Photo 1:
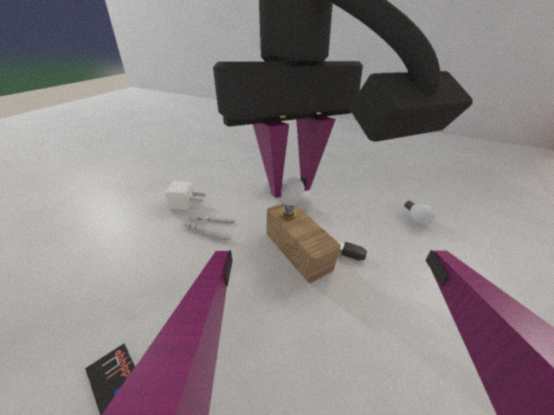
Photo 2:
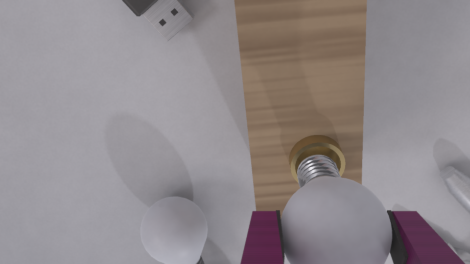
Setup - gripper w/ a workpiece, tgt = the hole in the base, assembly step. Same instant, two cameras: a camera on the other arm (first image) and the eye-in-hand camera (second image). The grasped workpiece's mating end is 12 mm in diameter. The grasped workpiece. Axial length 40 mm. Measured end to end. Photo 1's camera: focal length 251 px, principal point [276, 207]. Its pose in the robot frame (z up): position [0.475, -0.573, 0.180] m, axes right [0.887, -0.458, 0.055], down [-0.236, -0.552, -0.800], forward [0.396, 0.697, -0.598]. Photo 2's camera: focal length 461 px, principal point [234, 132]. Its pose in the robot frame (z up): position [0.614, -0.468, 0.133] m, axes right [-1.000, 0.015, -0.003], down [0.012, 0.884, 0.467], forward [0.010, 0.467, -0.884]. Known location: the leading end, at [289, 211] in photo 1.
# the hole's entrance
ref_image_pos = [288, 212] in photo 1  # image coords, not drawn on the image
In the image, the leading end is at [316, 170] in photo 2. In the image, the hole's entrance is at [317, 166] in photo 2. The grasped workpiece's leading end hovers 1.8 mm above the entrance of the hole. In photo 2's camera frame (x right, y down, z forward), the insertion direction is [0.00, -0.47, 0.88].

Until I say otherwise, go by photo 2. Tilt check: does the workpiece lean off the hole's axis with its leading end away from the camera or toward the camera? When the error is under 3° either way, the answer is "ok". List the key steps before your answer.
If it were straight, the workpiece would be seen about 34° from end-on
It's seen about 34° from end-on
Its tail end leans 34 - 34 = 0°
Final answer: ok
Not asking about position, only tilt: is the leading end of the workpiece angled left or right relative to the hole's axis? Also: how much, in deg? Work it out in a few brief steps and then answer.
Leading end at [316, 170]
30 mm back along its center line: [336, 239]
If it were straight, that would be at [336, 239]
The difference has a component of 0.6 px right
At about 4.28 px/mm, that's 0.6 / 4.28 = 0.1 mm
Its tail end leans asin(0.1 / 30) = 0° that way
Final answer: 0°
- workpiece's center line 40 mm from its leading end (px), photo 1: [292, 178]
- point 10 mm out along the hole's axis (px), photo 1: [289, 205]
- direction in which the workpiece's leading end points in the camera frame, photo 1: [-0.05, 0.80, 0.60]
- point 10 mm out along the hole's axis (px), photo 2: [323, 185]
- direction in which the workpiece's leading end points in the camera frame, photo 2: [0.00, -0.46, 0.89]
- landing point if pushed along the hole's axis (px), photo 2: [315, 167]
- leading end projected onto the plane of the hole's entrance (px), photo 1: [288, 212]
